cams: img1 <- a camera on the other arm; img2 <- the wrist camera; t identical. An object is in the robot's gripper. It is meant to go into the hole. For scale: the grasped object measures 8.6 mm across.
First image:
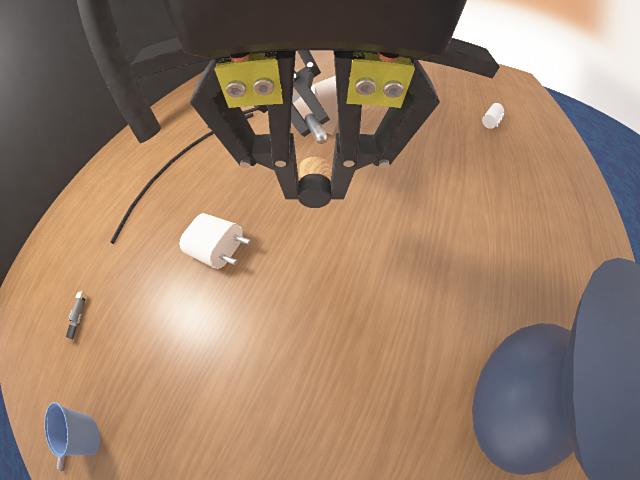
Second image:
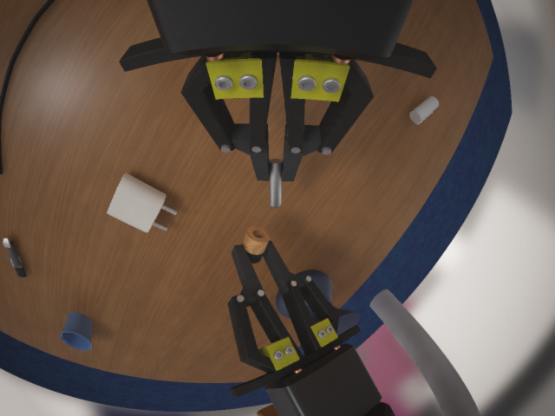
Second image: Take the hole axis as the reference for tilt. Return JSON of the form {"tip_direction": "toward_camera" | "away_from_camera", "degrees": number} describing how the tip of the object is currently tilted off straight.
{"tip_direction": "away_from_camera", "degrees": 4}
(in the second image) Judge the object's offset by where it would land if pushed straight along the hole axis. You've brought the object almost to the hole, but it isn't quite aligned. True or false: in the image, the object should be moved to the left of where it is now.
True
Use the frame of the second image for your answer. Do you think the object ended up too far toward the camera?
No
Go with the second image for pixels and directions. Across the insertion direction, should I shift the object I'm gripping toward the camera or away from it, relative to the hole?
I should shift it toward the camera.
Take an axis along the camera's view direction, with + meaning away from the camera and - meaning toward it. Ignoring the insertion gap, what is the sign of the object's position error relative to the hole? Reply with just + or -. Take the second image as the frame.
+
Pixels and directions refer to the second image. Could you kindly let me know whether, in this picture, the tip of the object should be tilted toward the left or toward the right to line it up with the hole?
The tip should be tilted toward the left.
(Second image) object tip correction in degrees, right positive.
-17
